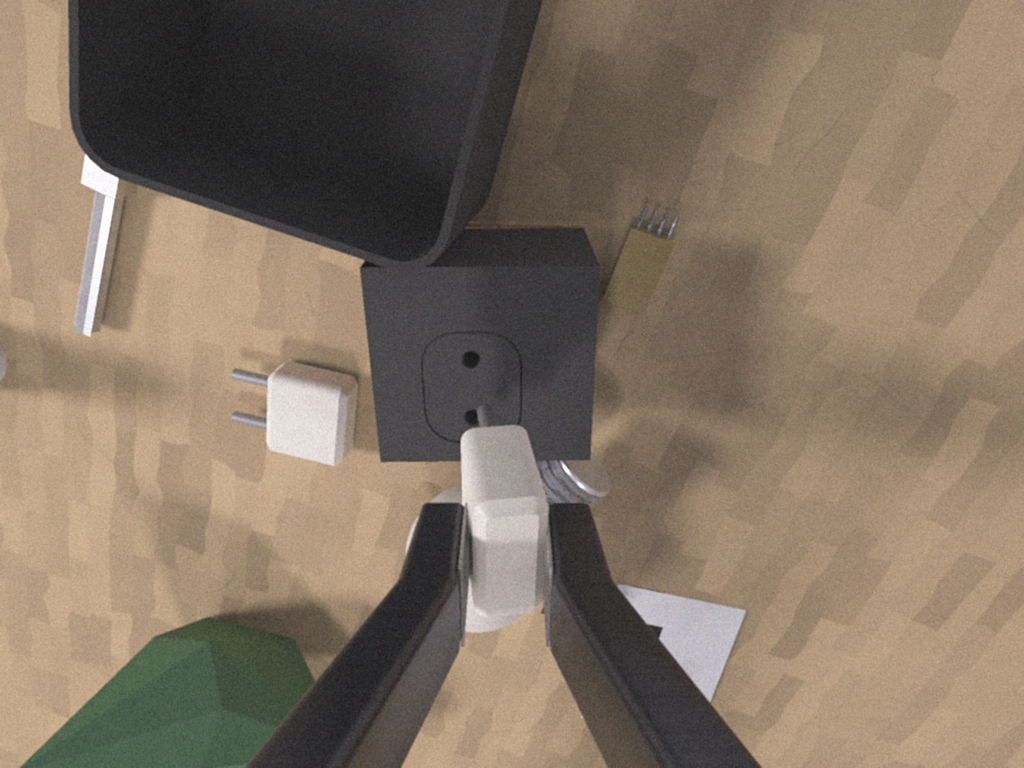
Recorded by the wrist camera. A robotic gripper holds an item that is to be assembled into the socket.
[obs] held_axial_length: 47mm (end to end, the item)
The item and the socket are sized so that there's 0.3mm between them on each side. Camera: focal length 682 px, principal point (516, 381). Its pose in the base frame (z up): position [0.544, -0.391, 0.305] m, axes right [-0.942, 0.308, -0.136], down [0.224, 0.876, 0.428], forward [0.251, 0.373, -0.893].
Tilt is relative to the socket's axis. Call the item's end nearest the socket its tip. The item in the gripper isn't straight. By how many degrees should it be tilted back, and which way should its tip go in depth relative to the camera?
5.1°, tip away from the camera

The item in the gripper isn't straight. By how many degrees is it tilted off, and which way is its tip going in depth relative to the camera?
5.1°, tip toward the camera

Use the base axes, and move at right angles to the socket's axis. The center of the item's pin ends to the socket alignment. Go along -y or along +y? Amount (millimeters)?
-y, 6 mm

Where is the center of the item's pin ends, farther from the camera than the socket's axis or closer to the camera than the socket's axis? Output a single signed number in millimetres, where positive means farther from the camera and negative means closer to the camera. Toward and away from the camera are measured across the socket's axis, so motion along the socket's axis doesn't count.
5

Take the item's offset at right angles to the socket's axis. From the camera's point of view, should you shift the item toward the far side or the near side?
The near side

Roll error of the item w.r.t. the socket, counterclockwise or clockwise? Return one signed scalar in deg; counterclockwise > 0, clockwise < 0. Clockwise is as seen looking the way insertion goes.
-1.0

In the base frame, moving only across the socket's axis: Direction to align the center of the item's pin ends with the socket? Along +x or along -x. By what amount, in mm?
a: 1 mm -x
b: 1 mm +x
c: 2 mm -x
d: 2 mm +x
d

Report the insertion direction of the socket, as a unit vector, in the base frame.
[0.14, -0.04, -0.99]

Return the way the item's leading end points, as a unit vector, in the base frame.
[0.24, -0.19, -0.95]

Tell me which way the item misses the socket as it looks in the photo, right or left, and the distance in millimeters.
Right, 5 millimeters

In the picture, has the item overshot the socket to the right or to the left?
It has overshot to the right.

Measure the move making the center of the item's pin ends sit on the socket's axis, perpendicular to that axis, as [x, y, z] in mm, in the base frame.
[2.4, -6.4, 0.6]

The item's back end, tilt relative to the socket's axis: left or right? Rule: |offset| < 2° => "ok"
Right

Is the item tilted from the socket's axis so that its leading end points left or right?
Left

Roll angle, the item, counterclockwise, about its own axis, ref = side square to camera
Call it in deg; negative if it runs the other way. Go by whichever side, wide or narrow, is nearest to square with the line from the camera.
-9.0
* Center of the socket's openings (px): (472, 389)
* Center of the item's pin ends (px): (485, 438)
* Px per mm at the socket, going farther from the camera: 3.0
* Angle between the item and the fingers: 10.4°
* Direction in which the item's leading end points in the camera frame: [-0.16, -0.52, 0.84]
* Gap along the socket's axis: 20 mm
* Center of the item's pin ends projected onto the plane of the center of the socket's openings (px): (487, 405)
